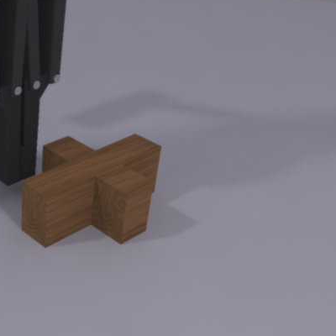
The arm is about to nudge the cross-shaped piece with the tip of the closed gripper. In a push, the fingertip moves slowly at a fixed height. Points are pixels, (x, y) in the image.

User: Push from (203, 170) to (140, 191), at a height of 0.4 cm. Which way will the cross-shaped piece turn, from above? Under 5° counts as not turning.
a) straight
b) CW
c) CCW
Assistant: a
